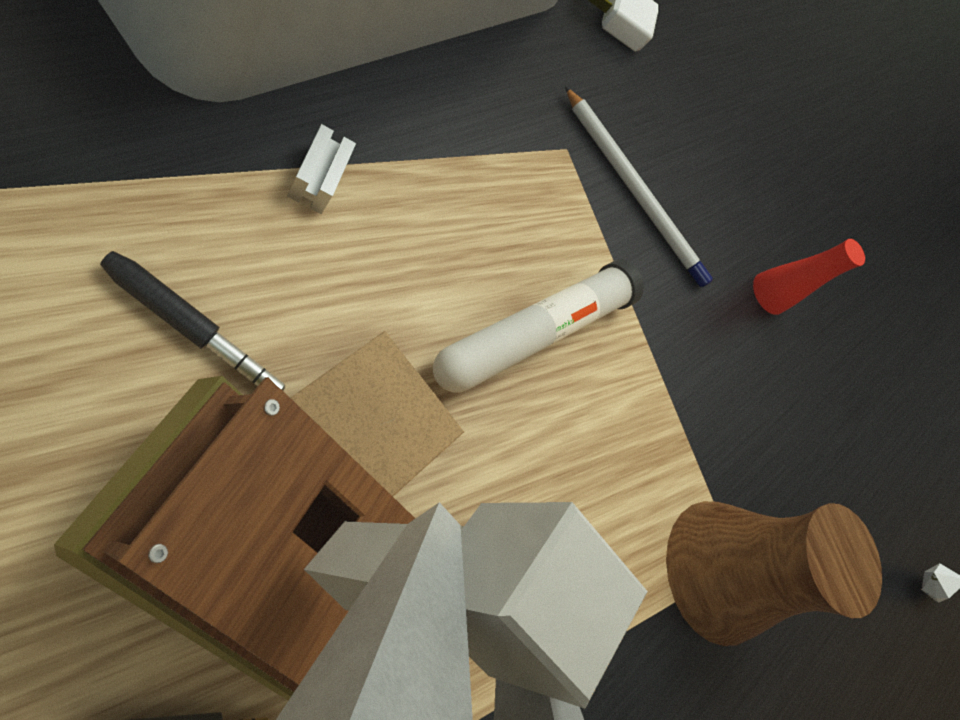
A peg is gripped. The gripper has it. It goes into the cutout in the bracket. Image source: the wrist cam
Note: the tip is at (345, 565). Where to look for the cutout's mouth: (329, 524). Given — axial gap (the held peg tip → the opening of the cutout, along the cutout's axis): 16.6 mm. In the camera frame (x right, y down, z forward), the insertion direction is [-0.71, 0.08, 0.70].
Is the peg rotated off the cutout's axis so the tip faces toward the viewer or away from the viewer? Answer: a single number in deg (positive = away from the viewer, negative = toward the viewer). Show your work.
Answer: Tip at (345, 565)
50 mm back along its center line: (455, 583)
If it were straight, that would be at (495, 596)
The difference has a component of 38.0 px toward the viewer
At about 3.74 px/mm, that's 38.0 / 3.74 = 10.2 mm
Its back end leans asin(10.2 / 50) = 12° that way, so its tip points away from the viewer
Final answer: 12
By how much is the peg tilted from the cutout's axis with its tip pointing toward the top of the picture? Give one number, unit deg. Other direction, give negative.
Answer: -2
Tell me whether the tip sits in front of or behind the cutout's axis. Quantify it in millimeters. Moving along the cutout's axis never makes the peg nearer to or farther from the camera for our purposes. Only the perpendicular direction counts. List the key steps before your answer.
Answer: Tip at (345, 565), cutout at (329, 524)
Gap along the axis ≈ 16.6 mm
Pushed straight in, it lands at (307, 557)
Its miss has a component of 14.0 px toward the viewer
Scale that way ≈ 3.26 px/mm
Offset = 14.0 / 3.26 = 4.3 mm
Final answer: 4.3 mm in front
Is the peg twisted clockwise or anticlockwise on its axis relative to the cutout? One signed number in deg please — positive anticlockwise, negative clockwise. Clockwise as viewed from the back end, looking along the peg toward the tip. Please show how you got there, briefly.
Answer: Across its tip, its midline runs from (324, 589) to (364, 541)
Matched to the cutout, that would run from (327, 592) to (361, 539)
So it's rolled about 7° clockwise
Final answer: -7
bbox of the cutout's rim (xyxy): [293, 484, 362, 564]
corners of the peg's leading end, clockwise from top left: (344, 521), (383, 561), (345, 609), (303, 569)
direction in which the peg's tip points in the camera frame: [-0.56, 0.17, 0.81]
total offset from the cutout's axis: 10.0 mm
